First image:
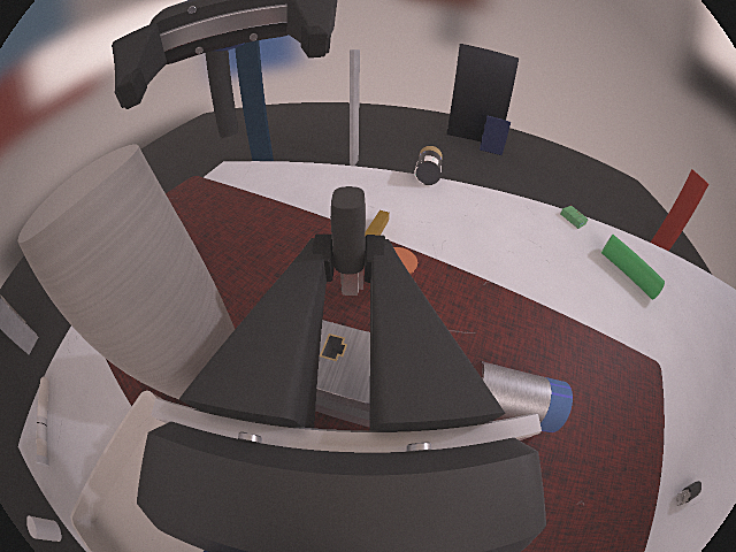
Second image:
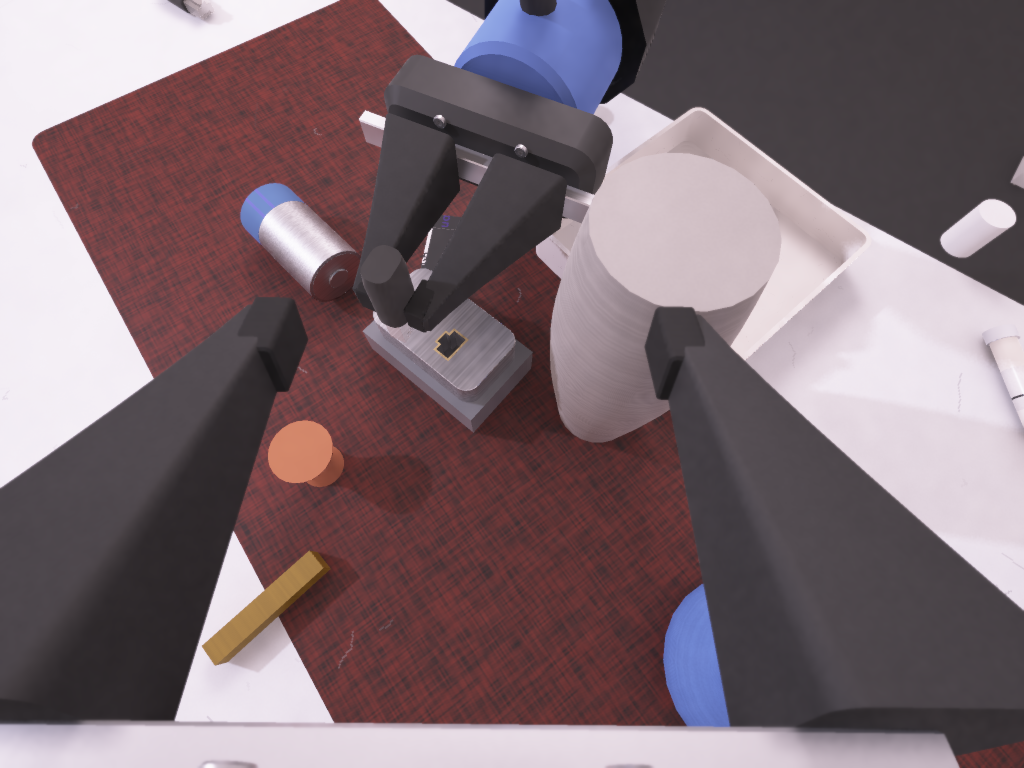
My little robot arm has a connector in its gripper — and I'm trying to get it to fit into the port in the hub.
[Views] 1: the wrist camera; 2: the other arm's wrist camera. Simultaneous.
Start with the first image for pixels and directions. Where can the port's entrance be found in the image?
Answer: (332, 347)
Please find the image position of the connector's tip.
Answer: (350, 285)
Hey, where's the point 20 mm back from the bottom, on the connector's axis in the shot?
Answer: (349, 251)
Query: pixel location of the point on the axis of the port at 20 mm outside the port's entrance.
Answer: (328, 326)
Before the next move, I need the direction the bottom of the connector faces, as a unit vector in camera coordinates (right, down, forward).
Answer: [-0.03, 0.67, 0.74]
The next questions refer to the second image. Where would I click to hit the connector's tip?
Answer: (405, 327)
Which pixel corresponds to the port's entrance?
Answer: (451, 344)
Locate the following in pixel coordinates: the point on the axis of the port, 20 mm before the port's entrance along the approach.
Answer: (446, 324)
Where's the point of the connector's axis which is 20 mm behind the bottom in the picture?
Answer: (395, 302)
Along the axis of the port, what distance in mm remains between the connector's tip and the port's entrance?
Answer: 32.7 mm
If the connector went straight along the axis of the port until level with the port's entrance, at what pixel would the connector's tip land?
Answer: (418, 361)
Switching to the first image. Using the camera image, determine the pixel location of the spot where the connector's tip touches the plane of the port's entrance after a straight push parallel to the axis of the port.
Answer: (352, 324)
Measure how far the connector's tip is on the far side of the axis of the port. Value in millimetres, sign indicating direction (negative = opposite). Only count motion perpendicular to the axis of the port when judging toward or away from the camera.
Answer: 12.0
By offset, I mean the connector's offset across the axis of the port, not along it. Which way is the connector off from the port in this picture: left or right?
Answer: right
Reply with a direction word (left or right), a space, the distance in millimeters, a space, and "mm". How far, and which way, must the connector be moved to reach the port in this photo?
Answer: left 11.3 mm
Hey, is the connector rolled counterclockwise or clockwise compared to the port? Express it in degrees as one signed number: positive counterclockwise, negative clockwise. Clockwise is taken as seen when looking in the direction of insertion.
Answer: 15
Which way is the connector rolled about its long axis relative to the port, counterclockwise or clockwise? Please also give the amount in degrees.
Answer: Counterclockwise, 15°
